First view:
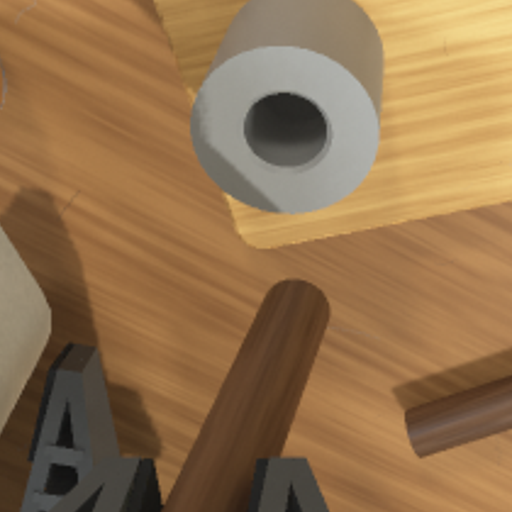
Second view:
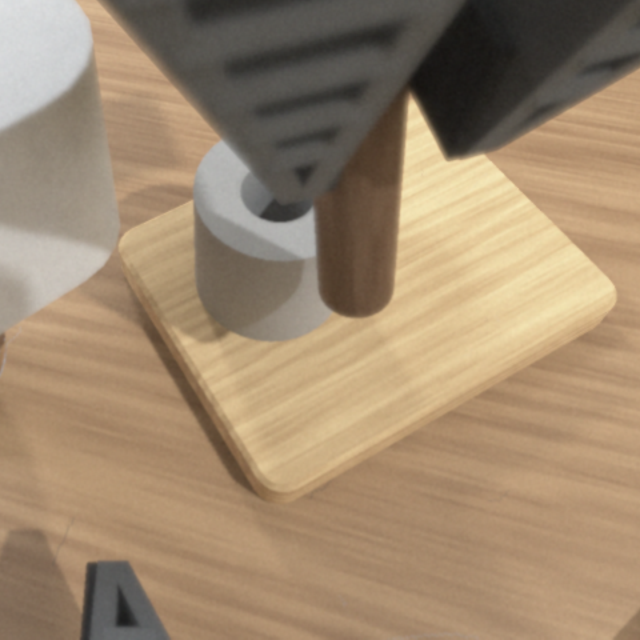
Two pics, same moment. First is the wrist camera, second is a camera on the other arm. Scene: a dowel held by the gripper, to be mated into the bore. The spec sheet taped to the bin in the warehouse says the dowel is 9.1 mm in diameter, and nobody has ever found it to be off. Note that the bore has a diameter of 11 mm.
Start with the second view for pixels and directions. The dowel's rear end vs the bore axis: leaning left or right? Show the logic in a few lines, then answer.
Tip at (355, 286)
20 mm back along its center line: (356, 183)
If it were straight, that would be at (384, 188)
The difference has a component of 28.4 px left
At about 9.9 px/mm, that's 28.4 / 9.9 = 2.9 mm
Its rear end leans asin(2.9 / 20) = 8° that way, so its tip points right
Answer: left
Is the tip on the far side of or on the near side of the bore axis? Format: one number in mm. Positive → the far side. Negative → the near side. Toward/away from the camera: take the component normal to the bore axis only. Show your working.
The second view: tip at (355, 286), bore at (278, 188)
The first view: tip at (296, 308), bore at (284, 133)
Let g be the gap along the axis, d the offset away from the second view's camera, and s the offset to the right in the second view
s ≈ 12.4 mm
In the second view it looks -10.9 mm out along the axis: 0.61 g + 0.79 d - 0.07 s = -10.9
In the first view it looks 22.2 mm out along the axis: 0.47 g - 0.85 d + 0.22 s = 22.2
Solving: g = 7.7 mm, d = -18.6 mm
Answer: -18.6
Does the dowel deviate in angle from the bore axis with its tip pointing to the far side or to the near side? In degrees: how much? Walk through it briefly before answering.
Tip at (355, 286)
20 mm back along its center line: (356, 183)
If it were straight, that would be at (384, 188)
The difference has a component of 1.7 px to the far side
At about 7.59 px/mm, that's 1.7 / 7.59 = 0.2 mm
Its rear end leans asin(0.2 / 20) = 1° that way, so its tip points to the near side
Answer: near side, 1°
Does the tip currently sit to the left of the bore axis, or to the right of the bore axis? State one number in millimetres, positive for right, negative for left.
12.4
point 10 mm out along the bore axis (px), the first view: (275, 170)
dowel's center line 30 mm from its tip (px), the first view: (231, 465)
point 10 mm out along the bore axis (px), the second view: (283, 144)
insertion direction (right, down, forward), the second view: [0.05, 0.55, 0.83]
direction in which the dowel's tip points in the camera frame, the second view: [0.19, 0.58, 0.79]
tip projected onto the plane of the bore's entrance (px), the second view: (346, 316)
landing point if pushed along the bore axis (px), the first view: (302, 274)
